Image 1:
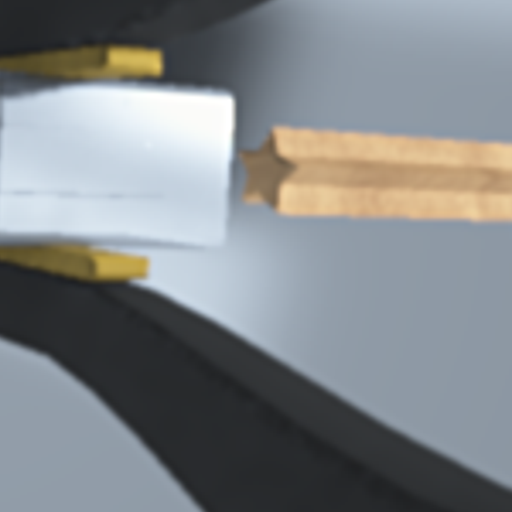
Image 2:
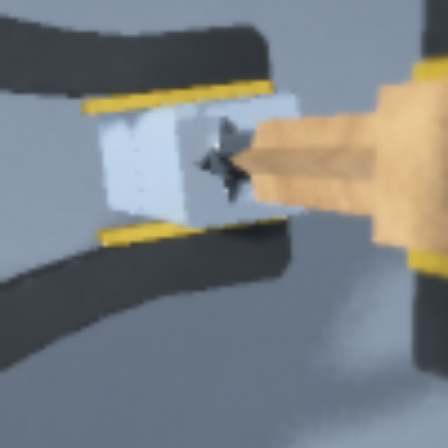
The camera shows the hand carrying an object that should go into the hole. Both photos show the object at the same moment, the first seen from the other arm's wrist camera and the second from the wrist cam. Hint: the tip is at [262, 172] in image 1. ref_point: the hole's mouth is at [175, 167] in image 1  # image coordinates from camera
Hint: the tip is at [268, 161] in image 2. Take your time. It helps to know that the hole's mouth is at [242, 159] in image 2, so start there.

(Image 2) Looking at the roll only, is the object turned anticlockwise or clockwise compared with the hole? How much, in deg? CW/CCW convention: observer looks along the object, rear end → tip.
9.0 degrees clockwise
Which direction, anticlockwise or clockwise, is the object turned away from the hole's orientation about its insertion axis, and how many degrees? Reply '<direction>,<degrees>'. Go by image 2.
clockwise,9.0
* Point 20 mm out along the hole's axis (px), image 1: [325, 174]
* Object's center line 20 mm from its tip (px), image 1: [400, 178]
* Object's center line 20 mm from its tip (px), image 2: [328, 163]
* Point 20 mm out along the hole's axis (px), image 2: [295, 161]
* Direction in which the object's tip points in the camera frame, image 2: [-0.33, 0.01, 0.95]
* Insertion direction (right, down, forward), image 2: [-0.33, 0.01, 0.95]
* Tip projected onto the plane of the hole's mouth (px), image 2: [240, 160]
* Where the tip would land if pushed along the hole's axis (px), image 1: [176, 167]
